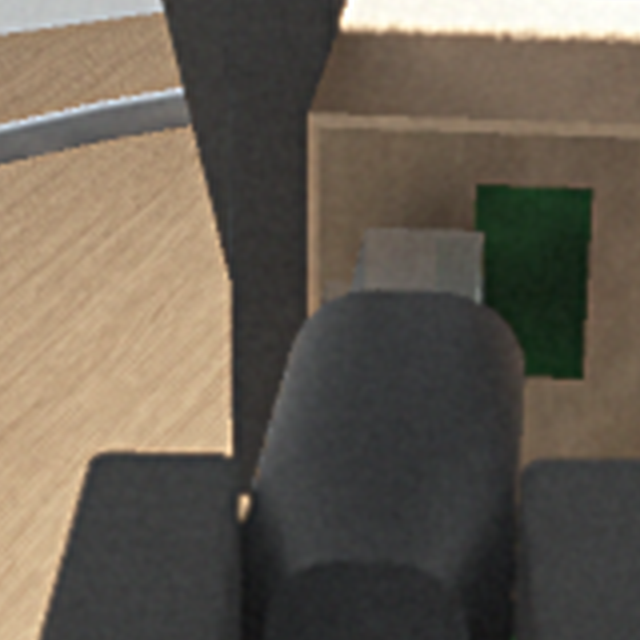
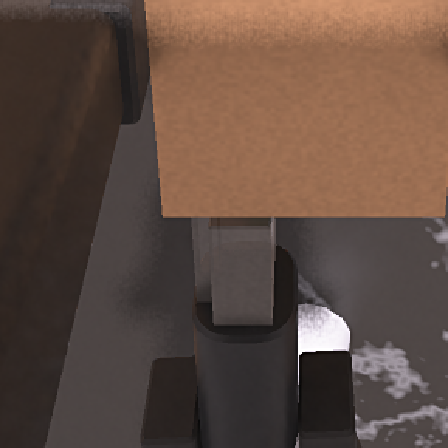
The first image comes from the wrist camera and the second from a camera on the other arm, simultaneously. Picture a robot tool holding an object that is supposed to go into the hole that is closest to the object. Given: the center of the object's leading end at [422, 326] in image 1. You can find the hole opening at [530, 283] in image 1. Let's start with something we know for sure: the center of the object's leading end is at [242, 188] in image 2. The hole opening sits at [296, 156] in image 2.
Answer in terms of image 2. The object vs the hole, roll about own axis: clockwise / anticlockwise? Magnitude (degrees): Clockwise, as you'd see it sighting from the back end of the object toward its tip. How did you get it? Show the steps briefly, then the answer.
Across its tip, its midline runs from [202, 188] to [282, 188]
Matched to the hole, that would run from [202, 188] to [282, 188]
So it's rolled about 0°
Answer: 0°

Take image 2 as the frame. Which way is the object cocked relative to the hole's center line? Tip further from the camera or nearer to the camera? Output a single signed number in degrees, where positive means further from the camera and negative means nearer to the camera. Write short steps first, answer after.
Tip at [242, 188]
30 mm back along its center line: [248, 372]
If it were straight, that would be at [248, 372]
The difference has a component of 0.0 px further from the camera
At about 7.04 px/mm, that's 0.0 / 7.04 = 0.0 mm
Its back end leans asin(0.0 / 30) = 0° that way
Answer: 0

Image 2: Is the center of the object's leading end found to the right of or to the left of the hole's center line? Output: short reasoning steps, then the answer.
Tip at [242, 188], hole at [296, 156]
Gap along the axis ≈ 5.4 mm
Pushed straight in, it lands at [241, 150]
Its miss has a component of 55.6 px to the left
Scale that way ≈ 9.29 px/mm
Offset = 55.6 / 9.29 = 6.0 mm
Answer: Left

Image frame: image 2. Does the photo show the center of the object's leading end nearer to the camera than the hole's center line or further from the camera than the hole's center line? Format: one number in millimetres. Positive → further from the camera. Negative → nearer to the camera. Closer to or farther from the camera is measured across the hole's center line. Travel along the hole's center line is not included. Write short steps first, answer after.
Image 2: tip at [242, 188], hole at [296, 156]
Image 1: tip at [422, 326], hole at [530, 283]
Let g be the gap along the axis, d the offset away from image 2's camera, and s the offset to the right in image 2
s ≈ -6.0 mm
In image 2 it looks 3.4 mm out along the axis: 0.75 g - 0.66 d - 0.02 s = 3.4
In image 1 it looks 2.7 mm out along the axis: 0.32 g + 0.95 d + 0.03 s = 2.7
Solving: g = 5.4 mm, d = 1.2 mm
Answer: 1.2

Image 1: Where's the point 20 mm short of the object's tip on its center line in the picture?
[400, 460]

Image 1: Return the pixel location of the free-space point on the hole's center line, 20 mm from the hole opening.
[523, 408]

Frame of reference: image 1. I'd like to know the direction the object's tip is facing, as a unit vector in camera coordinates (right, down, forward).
[0.06, -0.43, 0.90]

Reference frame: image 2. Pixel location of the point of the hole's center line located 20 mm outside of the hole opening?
[297, 289]

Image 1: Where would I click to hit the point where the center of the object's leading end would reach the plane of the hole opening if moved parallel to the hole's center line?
[427, 295]

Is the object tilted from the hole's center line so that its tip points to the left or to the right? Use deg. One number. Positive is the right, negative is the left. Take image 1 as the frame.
0
